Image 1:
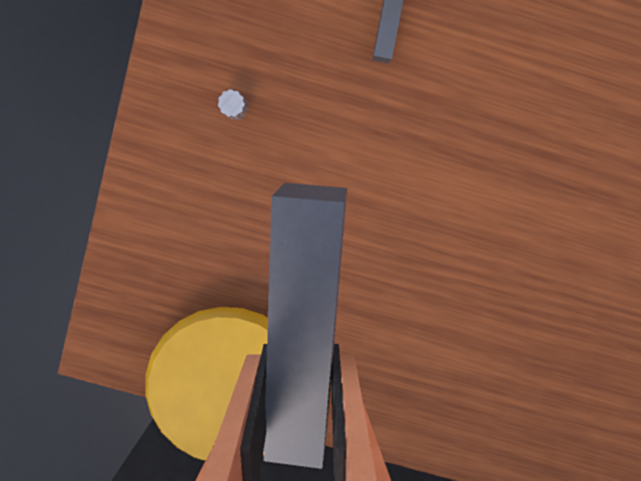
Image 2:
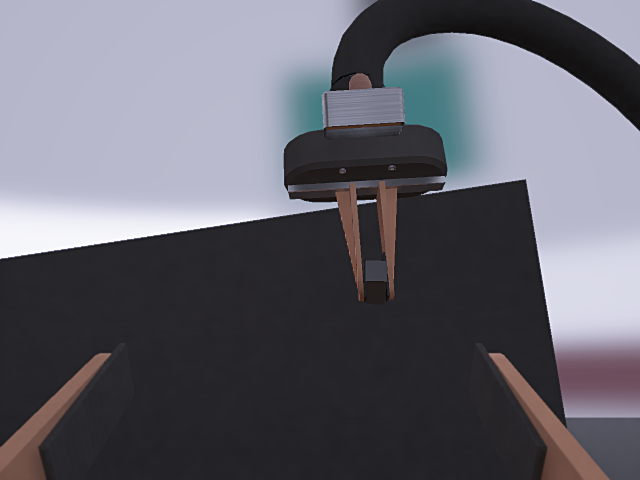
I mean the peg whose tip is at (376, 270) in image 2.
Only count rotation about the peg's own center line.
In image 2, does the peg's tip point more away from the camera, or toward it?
Toward
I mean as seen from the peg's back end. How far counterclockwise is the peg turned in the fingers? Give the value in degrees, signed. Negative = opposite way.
6
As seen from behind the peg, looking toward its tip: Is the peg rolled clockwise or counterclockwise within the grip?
Counterclockwise
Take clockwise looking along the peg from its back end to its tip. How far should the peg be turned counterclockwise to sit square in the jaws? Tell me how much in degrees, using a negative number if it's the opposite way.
-6
